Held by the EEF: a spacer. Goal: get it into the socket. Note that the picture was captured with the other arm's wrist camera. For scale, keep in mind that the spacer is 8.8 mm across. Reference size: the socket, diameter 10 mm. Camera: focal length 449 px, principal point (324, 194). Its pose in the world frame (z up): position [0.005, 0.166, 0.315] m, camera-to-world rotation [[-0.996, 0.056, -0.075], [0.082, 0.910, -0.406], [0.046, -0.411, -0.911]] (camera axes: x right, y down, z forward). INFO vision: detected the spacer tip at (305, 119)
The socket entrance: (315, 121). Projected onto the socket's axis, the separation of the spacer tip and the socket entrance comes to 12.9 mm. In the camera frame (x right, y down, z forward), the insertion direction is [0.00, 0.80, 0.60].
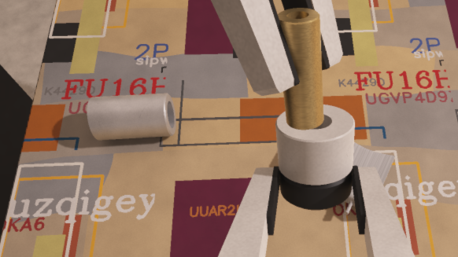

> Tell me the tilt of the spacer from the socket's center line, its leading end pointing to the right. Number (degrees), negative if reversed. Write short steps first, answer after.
Leading end at (305, 119)
20 mm back along its center line: (299, 35)
If it were straight, that would be at (302, 33)
The difference has a component of 3.3 px to the left
At about 4.84 px/mm, that's 3.3 / 4.84 = 0.7 mm
Its rear end leans asin(0.7 / 20) = 2° that way, so its leading end points to the right
Final answer: 2

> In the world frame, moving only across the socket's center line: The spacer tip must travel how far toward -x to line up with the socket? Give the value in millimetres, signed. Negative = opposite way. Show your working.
Move to the right ≈ 2.6 mm, along [-1.00, 0.05, 0.03]
Move away from the viewer ≈ 23.6 mm, along [-0.06, -0.88, -0.48]
x: 2.6 × -1.0 + 23.6 × -0.06 = -4.0 mm
Final answer: 4.0

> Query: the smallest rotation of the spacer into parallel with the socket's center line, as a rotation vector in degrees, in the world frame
[4, -2, -1]

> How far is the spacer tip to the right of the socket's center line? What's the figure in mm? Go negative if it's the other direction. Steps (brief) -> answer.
Leading end at (305, 119), socket at (315, 121)
Gap along the axis ≈ 12.9 mm
Pushed straight in, it lands at (306, 165)
Its miss has a component of 9.7 px to the left
Scale that way ≈ 3.66 px/mm
Offset = 9.7 / 3.66 = 2.7 mm
Final answer: -2.7

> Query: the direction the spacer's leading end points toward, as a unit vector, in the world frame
[-0.04, 0.42, -0.91]

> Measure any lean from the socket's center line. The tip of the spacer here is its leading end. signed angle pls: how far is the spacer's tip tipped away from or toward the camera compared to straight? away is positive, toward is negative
+4°

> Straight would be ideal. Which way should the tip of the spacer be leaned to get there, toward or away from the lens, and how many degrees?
Toward the lens, 4°

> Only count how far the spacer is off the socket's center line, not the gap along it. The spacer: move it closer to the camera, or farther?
Farther

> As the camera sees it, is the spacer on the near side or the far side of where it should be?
the near side

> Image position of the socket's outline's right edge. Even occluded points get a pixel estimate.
(332, 120)

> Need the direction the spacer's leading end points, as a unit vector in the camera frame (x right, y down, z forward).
[0.03, 0.75, 0.66]

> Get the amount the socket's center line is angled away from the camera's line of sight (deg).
62°
